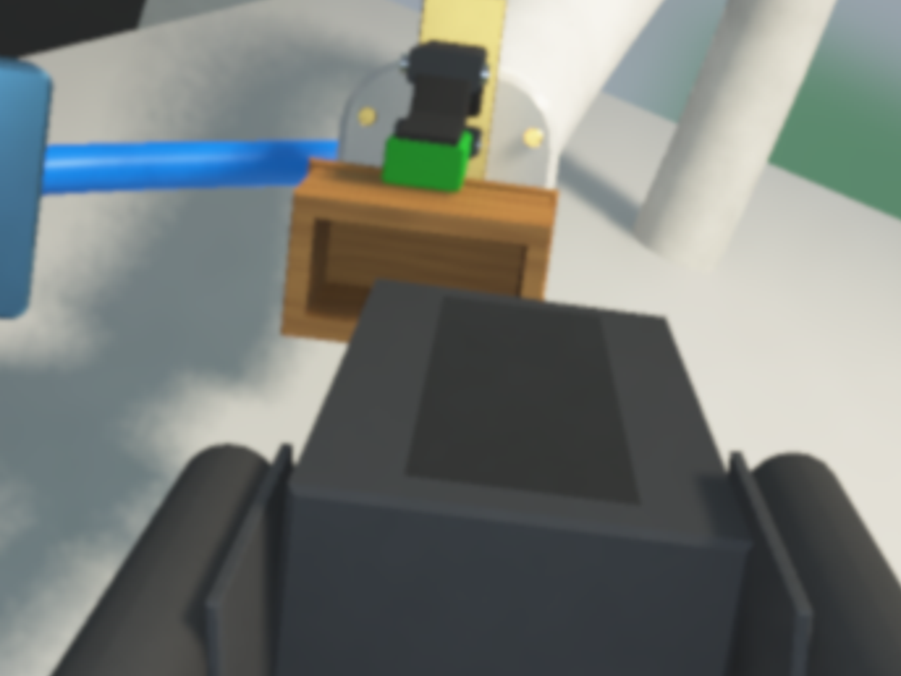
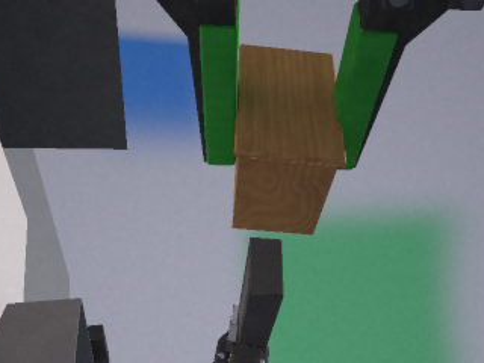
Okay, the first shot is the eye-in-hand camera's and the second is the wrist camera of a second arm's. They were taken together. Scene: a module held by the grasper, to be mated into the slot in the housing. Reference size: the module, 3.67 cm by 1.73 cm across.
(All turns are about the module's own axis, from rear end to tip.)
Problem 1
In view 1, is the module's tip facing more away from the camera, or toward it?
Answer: Away
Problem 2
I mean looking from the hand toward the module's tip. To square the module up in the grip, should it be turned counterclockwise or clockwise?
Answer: Counterclockwise
